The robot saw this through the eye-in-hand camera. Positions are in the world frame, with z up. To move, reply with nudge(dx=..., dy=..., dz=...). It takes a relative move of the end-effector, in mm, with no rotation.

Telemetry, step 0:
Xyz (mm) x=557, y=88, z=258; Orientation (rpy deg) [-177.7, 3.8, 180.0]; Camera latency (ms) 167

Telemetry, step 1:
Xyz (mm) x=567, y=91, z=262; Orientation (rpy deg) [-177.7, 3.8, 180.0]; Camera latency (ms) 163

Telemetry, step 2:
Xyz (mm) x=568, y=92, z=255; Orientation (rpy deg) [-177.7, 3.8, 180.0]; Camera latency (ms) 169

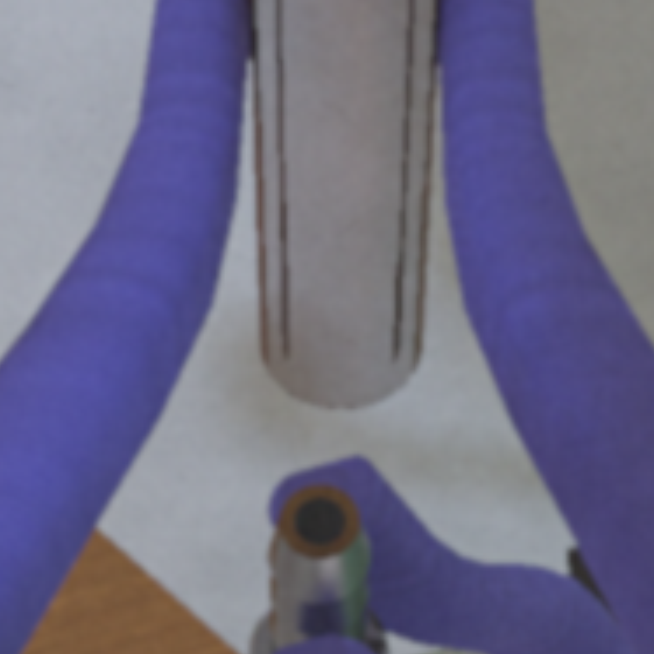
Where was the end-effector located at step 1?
x=567, y=91, z=262
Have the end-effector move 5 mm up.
nudge(dx=0, dy=0, dz=5)
